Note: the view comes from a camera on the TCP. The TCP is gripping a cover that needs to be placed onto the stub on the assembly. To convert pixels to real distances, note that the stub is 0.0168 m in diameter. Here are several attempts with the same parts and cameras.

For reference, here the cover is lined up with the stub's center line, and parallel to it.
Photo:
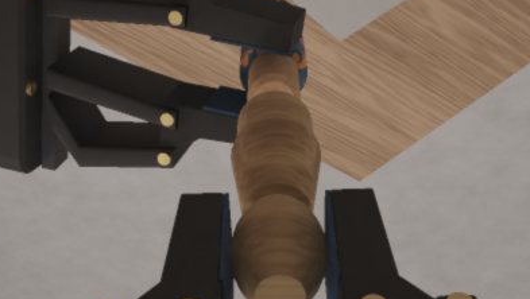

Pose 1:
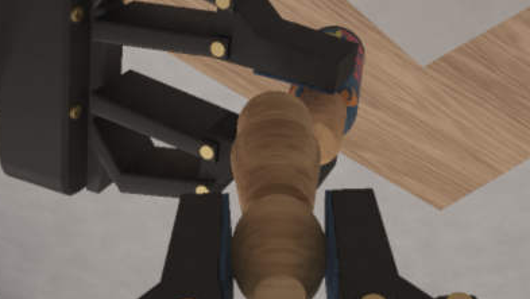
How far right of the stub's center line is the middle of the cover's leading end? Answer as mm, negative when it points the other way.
-12.1
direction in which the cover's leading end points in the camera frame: [-0.01, -0.47, 0.88]
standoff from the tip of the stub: 1.7 mm

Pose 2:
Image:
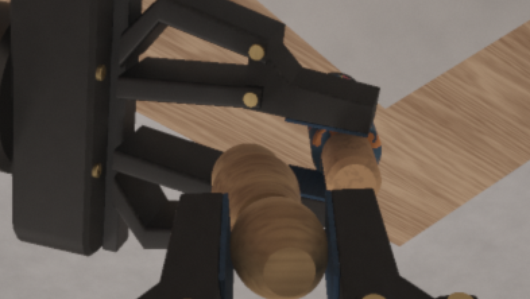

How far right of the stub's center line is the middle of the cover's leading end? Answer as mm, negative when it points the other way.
-31.5

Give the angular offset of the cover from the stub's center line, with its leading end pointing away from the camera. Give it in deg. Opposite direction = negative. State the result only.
10
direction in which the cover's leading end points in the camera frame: [-0.12, -0.24, 0.96]
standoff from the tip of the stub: 3.1 mm

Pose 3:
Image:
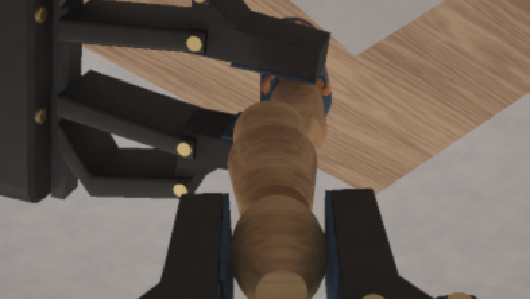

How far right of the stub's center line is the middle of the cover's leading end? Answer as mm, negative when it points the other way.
-8.4

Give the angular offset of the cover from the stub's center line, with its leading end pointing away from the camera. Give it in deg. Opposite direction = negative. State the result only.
3
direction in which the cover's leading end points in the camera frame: [-0.02, -0.43, 0.90]
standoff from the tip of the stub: 2.1 mm

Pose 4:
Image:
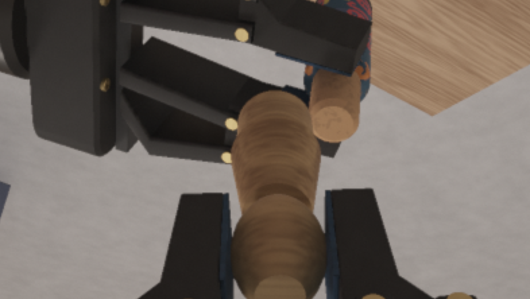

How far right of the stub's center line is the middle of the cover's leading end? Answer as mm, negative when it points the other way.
-17.6

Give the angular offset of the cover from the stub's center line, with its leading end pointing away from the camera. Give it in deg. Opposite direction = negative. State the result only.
11
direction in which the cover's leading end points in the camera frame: [-0.01, -0.47, 0.88]
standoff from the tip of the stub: 24.5 mm

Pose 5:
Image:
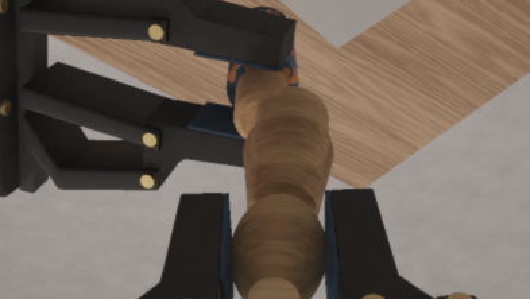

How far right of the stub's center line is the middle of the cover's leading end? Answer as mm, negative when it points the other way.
8.5

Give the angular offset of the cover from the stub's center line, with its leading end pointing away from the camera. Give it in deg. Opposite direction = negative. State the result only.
-1
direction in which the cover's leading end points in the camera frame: [0.06, -0.49, 0.87]
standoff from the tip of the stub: 0.9 mm

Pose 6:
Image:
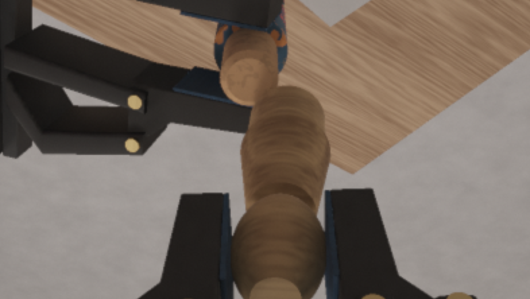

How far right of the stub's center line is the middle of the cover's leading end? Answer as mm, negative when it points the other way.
10.9

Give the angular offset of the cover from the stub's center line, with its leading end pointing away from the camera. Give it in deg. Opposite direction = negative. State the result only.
-1
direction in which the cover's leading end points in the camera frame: [0.04, -0.49, 0.87]
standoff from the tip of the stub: 1.6 mm
